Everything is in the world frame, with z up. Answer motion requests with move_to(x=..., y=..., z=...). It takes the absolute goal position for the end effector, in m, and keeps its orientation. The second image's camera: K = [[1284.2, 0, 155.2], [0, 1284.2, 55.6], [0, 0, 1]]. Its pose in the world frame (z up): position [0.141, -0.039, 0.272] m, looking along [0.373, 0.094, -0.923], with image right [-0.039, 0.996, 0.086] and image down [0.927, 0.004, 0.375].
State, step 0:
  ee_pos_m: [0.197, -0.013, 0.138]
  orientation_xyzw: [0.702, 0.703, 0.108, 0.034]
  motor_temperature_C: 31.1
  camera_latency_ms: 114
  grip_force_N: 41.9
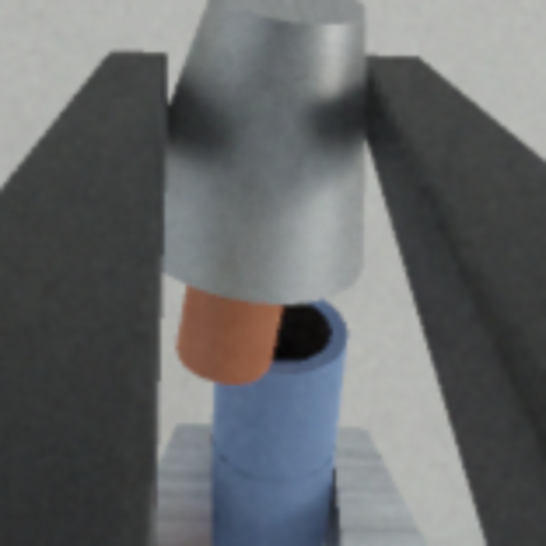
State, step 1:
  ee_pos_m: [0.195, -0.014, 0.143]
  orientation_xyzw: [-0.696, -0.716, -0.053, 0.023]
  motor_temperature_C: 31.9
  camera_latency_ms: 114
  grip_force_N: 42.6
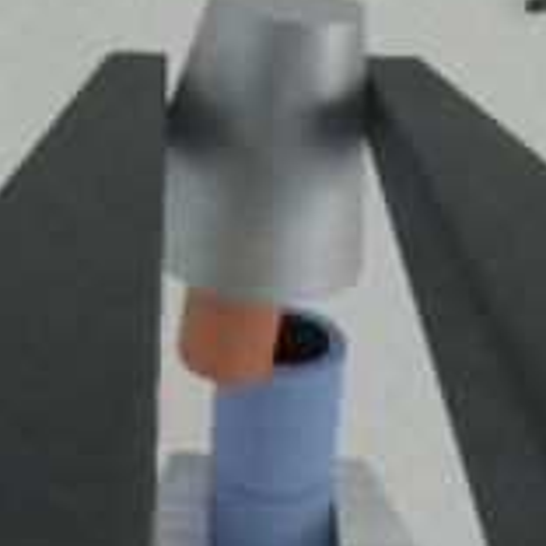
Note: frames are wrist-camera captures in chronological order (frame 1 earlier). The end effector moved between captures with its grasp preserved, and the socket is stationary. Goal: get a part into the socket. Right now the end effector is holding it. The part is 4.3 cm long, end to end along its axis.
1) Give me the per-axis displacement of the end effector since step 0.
[-0.002, -0.001, 0.005]
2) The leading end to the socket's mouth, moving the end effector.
move_to(x=0.197, y=-0.006, z=0.137)
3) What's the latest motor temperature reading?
31.9 C
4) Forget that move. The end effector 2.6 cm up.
move_to(x=0.195, y=-0.014, z=0.169)
